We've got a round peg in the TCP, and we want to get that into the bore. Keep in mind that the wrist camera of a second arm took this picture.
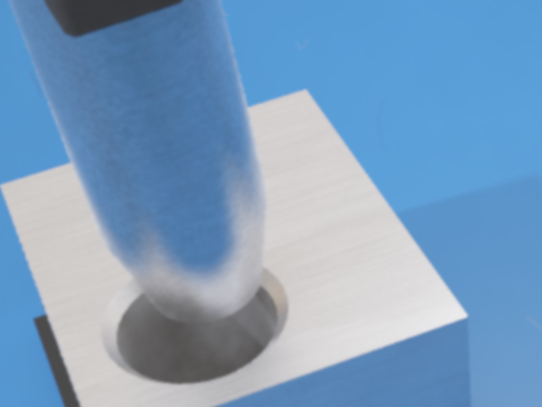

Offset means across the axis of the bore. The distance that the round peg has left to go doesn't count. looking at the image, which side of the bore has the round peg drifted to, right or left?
right
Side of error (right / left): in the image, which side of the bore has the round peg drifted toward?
Right
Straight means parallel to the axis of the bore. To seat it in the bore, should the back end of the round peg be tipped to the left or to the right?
right
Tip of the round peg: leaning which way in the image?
Right
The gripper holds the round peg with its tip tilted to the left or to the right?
The tip is tilted to the right.
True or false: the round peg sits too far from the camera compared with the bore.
True
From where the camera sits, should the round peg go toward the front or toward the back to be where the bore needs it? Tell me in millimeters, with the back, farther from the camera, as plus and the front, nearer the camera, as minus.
-0.9 mm
